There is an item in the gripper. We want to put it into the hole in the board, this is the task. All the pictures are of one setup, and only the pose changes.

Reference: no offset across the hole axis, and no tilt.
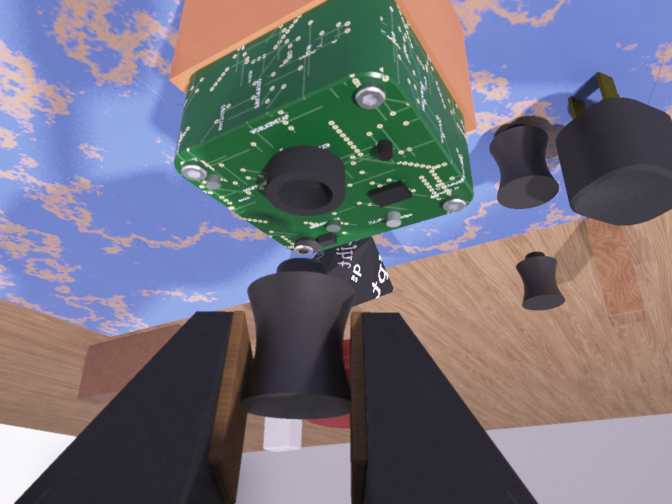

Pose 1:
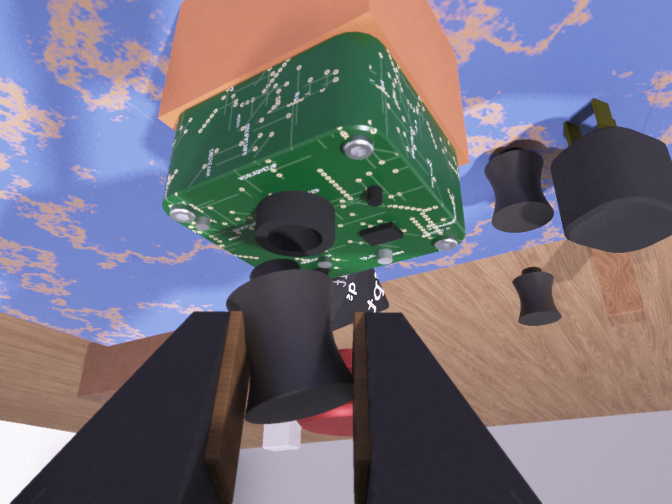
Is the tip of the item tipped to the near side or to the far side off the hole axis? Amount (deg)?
far side, 3°
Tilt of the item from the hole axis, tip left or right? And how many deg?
left, 14°
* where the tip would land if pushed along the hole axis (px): [277, 230]

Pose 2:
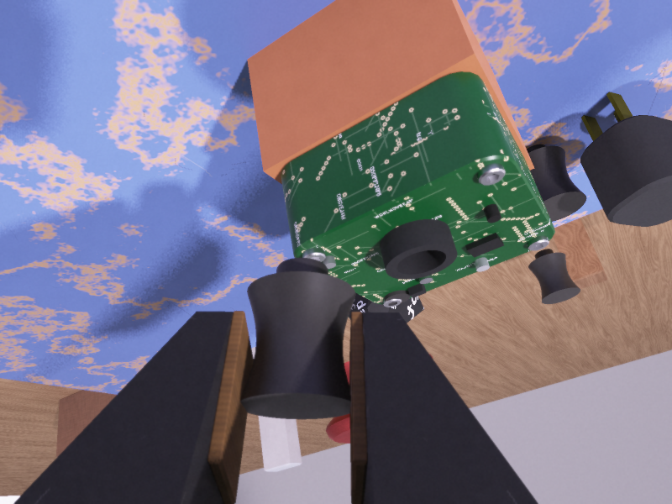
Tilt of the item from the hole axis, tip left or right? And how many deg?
right, 10°
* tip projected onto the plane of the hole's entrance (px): [299, 248]
